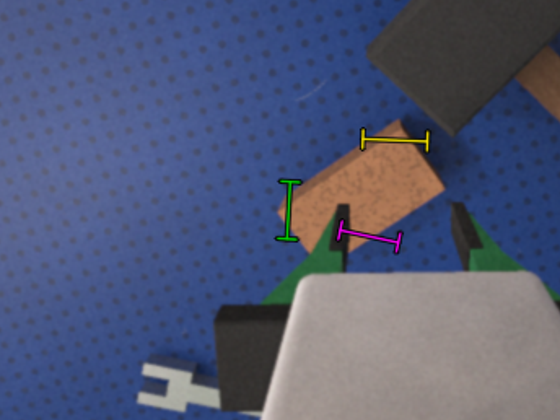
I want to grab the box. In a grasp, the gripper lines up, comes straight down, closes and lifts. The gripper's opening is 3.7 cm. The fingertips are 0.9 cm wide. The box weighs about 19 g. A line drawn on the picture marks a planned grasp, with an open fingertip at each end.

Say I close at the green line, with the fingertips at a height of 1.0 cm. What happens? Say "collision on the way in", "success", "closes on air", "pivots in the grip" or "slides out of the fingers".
slides out of the fingers
